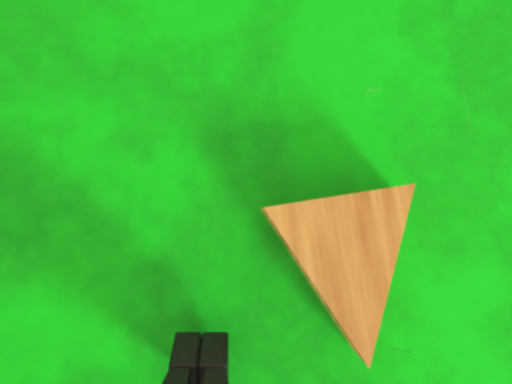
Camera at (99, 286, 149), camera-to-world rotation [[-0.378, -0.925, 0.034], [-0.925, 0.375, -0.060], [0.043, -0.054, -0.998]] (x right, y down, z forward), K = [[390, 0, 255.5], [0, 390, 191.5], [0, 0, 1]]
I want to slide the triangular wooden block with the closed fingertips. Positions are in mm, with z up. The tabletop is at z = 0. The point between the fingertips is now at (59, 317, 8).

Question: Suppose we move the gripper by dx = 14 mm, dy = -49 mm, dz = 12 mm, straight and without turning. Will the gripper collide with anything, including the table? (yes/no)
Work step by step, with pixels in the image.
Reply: Path of the gripper's tip: (202, 353) to (322, 268)
Height above the table: 8 mm to 20 mm
After 36 mm, a finger hits the triangular wooden block at (309, 276).
Answer: yes

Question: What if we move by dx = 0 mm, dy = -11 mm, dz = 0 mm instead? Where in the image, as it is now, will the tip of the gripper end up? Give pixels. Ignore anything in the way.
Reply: (231, 341)

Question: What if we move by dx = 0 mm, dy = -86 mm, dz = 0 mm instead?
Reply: (422, 259)
